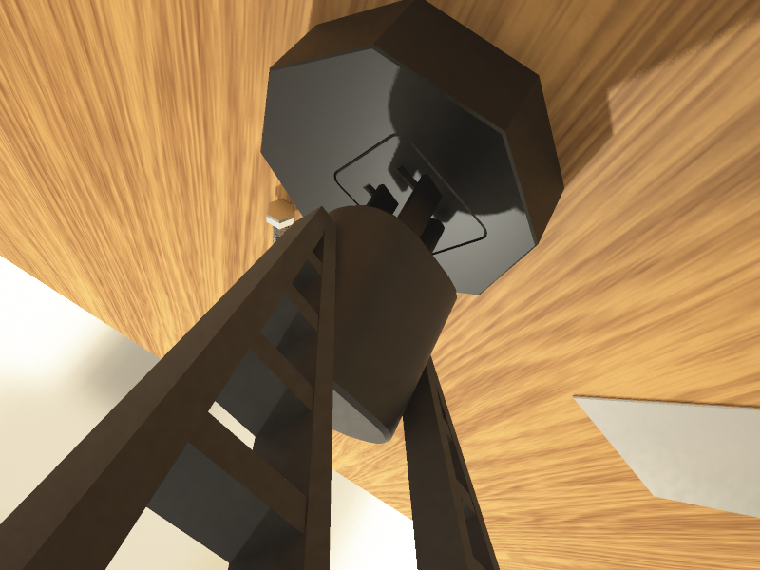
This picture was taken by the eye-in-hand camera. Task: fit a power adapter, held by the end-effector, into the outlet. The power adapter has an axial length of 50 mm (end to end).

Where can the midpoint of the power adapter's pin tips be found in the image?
(422, 205)

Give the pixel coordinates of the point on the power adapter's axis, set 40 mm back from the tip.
(338, 354)

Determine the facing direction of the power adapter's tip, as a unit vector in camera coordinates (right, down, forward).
[0.43, -0.77, 0.46]

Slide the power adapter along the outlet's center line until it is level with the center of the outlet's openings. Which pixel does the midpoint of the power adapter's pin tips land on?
(426, 200)

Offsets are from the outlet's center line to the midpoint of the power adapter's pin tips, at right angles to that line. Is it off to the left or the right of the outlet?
right

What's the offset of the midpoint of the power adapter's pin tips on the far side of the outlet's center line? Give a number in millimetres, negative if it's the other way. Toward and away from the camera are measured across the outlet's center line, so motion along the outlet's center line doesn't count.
-5

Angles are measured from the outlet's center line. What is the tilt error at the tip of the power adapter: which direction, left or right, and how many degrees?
Left, 3°

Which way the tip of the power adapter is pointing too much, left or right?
It points too much to the left.

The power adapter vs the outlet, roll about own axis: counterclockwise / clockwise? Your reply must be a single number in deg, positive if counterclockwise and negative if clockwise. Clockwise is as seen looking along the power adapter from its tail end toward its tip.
-12
